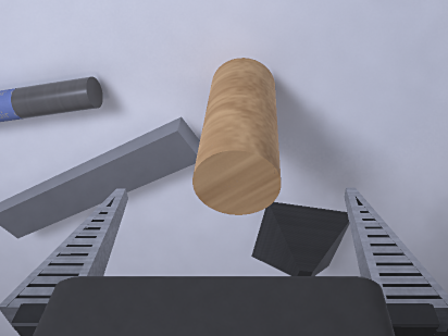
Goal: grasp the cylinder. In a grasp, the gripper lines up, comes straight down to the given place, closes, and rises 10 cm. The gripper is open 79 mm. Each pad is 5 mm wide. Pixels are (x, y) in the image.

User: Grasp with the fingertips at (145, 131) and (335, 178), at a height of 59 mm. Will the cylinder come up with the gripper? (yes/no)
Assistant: yes
